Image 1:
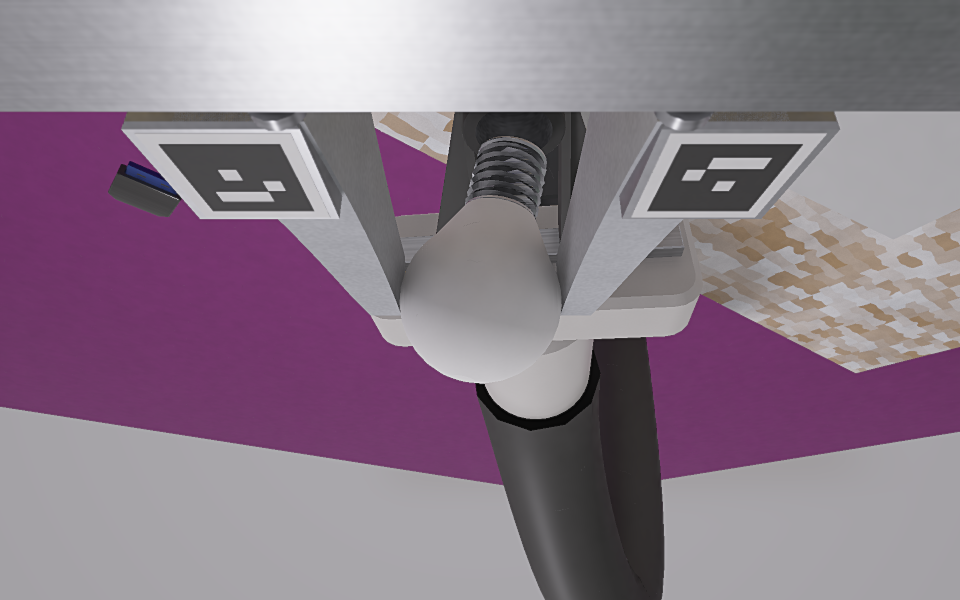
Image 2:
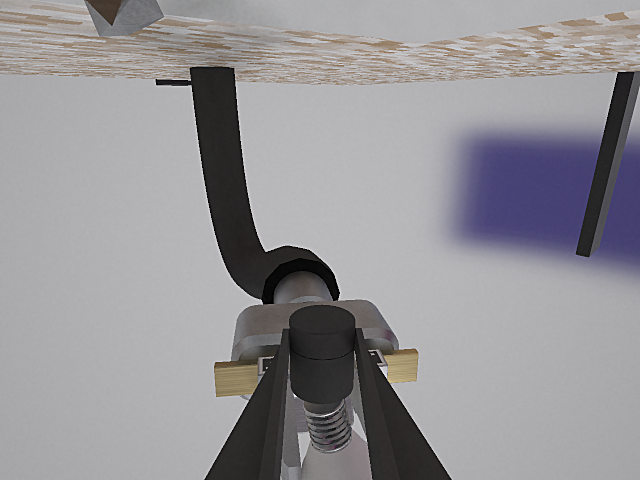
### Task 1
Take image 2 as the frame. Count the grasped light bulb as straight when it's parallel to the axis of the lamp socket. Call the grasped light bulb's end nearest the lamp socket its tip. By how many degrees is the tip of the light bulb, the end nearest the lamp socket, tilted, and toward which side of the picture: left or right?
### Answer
12° to the left

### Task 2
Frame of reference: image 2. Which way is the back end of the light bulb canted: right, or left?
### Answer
It's canted right.

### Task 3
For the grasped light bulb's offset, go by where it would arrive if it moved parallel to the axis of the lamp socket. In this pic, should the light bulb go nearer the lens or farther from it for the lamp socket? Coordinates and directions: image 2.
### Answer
Farther

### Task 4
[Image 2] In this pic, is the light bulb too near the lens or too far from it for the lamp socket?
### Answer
Too near

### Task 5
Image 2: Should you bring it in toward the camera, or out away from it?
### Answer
Out away from it
